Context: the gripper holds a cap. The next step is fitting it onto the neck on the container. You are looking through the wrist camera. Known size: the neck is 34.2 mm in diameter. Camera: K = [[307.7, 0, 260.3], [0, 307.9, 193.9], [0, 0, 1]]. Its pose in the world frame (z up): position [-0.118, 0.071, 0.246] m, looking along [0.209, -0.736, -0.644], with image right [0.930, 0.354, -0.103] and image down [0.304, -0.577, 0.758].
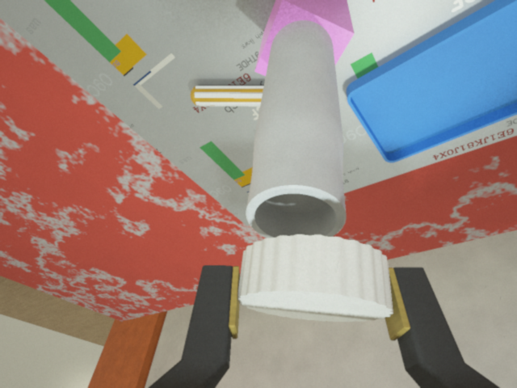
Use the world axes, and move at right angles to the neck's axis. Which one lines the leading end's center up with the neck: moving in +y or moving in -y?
-y

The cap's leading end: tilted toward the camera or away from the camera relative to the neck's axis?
toward

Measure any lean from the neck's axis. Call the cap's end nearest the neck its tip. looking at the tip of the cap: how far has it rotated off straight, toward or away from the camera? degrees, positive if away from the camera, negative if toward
-11°

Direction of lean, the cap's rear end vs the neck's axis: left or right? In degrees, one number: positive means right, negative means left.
-1

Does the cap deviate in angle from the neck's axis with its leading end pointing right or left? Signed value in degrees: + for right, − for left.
1

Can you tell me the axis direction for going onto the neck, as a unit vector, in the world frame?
[0.00, 0.00, -1.00]

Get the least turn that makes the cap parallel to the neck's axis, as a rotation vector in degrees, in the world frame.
[-10, -4, 0]

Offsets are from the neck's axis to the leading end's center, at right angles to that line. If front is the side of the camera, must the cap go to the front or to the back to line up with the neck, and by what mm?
To the back, 2.4 mm.

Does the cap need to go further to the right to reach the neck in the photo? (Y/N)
N

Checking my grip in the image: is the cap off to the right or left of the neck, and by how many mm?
Right, 5.8 mm
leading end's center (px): (312, 261)
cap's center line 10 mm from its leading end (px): (311, 295)
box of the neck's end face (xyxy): [247, 188, 344, 245]
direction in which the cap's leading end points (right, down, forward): [0.10, -0.87, 0.49]
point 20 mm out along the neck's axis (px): (292, 273)
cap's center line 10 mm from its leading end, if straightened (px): (312, 293)
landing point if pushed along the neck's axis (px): (312, 216)
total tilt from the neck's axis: 11 degrees
